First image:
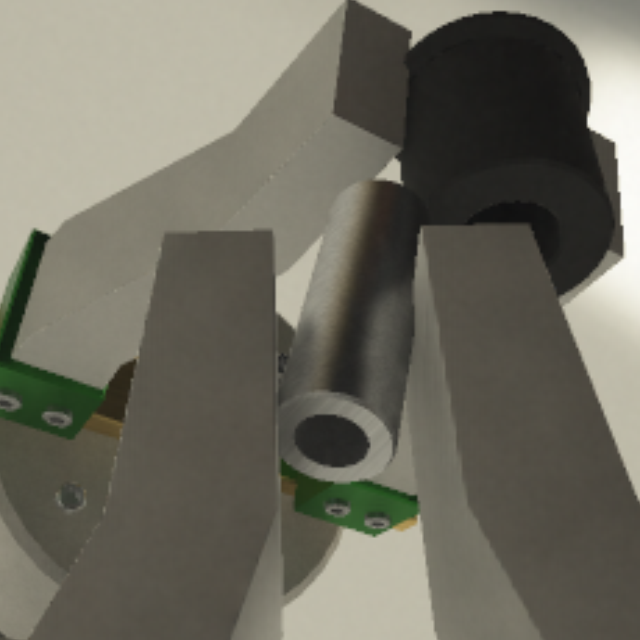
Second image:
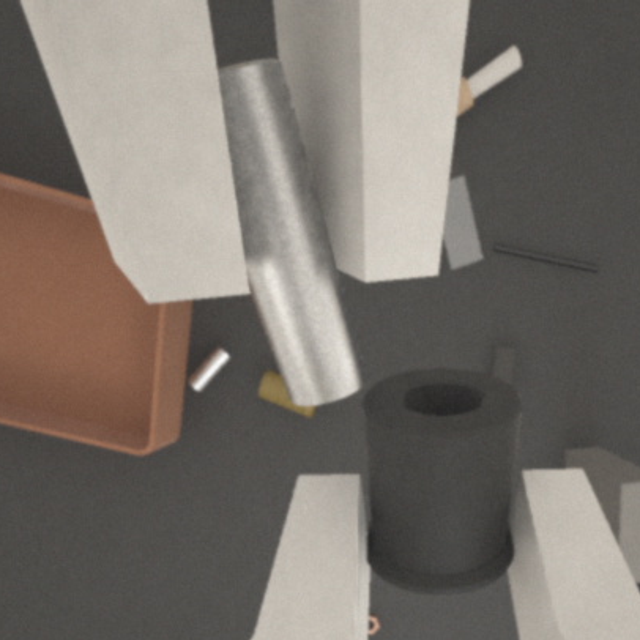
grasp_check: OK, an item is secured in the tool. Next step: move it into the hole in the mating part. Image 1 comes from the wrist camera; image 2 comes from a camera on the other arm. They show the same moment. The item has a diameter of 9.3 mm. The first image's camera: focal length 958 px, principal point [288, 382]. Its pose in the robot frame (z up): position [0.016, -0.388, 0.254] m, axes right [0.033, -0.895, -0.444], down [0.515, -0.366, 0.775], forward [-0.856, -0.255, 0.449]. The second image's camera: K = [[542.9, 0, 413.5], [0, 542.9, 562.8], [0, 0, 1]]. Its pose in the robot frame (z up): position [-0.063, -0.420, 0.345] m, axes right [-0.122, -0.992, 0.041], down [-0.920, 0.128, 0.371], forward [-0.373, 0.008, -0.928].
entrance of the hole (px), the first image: [509, 243]
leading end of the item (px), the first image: [379, 223]
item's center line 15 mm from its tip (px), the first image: [356, 327]
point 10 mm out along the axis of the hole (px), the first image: [523, 318]
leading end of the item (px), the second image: [328, 387]
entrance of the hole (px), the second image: [442, 396]
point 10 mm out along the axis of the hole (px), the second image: [444, 310]
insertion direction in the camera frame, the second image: [0.01, 0.76, 0.65]
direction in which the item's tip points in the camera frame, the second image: [0.21, 0.75, 0.62]
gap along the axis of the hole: 2.5 mm
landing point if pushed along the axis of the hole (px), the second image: [330, 407]
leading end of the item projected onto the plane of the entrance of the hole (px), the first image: [378, 206]
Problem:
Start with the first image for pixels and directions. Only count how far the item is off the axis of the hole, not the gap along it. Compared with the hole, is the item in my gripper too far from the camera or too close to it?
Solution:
It's too close to the camera.
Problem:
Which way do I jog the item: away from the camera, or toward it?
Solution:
away
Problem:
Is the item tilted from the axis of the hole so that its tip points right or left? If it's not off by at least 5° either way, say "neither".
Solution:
right
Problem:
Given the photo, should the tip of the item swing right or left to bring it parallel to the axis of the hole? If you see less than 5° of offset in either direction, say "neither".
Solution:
left
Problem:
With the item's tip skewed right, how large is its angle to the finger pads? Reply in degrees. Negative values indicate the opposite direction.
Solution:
12
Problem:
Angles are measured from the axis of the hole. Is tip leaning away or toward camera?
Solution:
away
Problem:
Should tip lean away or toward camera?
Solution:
toward
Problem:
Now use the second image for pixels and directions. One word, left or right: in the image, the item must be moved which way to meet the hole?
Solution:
right
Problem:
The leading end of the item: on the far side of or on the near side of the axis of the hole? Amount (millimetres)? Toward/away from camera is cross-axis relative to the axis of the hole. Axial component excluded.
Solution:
1.9 mm to the near side
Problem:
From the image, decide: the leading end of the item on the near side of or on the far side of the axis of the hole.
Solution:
near side
